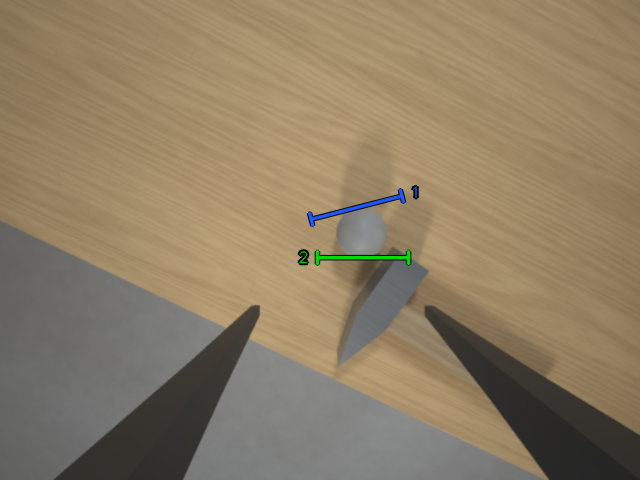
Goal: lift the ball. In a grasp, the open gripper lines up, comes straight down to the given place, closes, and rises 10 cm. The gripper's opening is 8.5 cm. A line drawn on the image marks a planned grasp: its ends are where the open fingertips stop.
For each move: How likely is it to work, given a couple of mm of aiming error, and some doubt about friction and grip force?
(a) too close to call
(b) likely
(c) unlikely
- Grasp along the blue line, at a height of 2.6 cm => c
